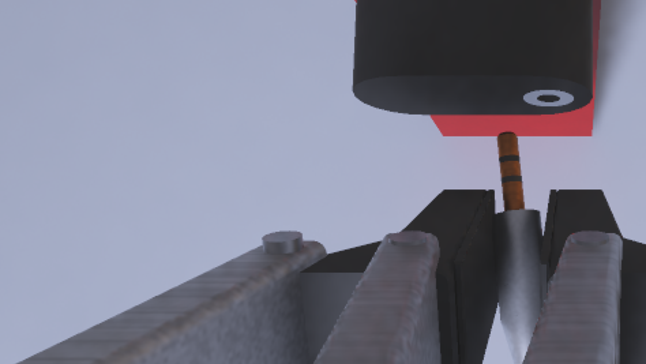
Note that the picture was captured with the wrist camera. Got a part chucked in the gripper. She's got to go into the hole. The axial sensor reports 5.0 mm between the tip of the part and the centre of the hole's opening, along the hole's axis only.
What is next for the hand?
Tilt the part's tail end 7 degrees to the left, pivoting on its leading end. Move the part 6.9 mm to the right and 4.1 mm toward the viewer. Then slide it straight in.
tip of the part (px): (506, 133)
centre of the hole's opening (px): (548, 98)
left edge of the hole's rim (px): (536, 97)
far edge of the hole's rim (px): (548, 101)
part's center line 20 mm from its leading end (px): (518, 249)
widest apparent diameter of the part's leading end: 14 px
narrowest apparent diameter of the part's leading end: 4 px
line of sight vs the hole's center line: 71 degrees
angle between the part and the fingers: 65 degrees
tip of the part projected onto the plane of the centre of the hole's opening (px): (507, 105)
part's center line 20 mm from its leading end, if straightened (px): (505, 250)
